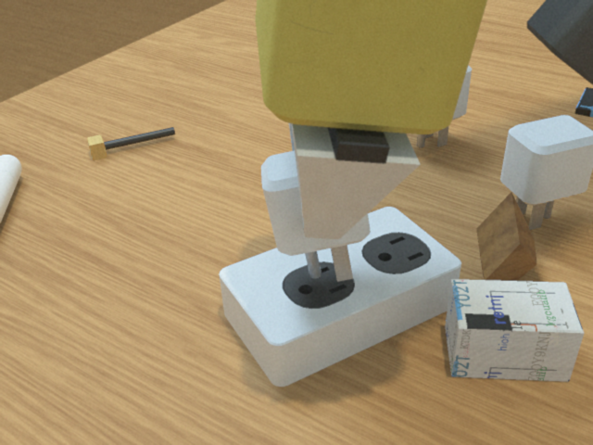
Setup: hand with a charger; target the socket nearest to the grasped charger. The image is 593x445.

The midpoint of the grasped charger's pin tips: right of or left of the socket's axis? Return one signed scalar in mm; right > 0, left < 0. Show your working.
Leading end at [330, 273], socket at [318, 284]
Gap along the axis ≈ 4.0 mm
Pushed straight in, it lands at [330, 280]
Its miss has a component of 12.2 px right
Scale that way ≈ 2.5 px/mm
Offset = 12.2 / 2.5 = 4.9 mm
Answer: 4.9
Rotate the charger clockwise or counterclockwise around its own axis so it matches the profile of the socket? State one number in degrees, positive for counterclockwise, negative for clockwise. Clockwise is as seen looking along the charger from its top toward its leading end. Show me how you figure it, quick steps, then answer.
Across its leading end, its midline runs from [310, 277] to [350, 269]
Matched to the socket, that would run from [312, 281] to [347, 264]
So it's rolled about 25° clockwise
Answer: 25
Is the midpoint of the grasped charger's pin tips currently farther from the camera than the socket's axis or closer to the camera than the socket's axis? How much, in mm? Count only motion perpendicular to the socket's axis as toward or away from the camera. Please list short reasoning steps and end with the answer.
Leading end at [330, 273], socket at [318, 284]
Gap along the axis ≈ 4.0 mm
Pushed straight in, it lands at [330, 280]
Its miss has a component of 3.5 px farther from the camera
Scale that way ≈ 1.65 px/mm
Offset = 3.5 / 1.65 = 2.1 mm
Answer: Farther, 2.1 mm
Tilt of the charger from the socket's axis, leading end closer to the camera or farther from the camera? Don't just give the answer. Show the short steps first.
If it were straight, the charger would be seen about 50° from end-on
It's seen about 55° from end-on
Its top leans 55 - 50 = 5° farther from the camera, so its leading end points closer to the camera
Answer: Closer
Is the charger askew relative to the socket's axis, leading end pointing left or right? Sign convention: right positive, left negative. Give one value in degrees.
9
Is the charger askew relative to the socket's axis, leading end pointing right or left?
Right
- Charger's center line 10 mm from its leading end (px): [326, 252]
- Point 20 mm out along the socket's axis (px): [317, 244]
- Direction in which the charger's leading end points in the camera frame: [0.19, 0.84, 0.50]
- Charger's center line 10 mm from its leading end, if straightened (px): [330, 253]
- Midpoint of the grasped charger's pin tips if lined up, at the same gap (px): [318, 276]
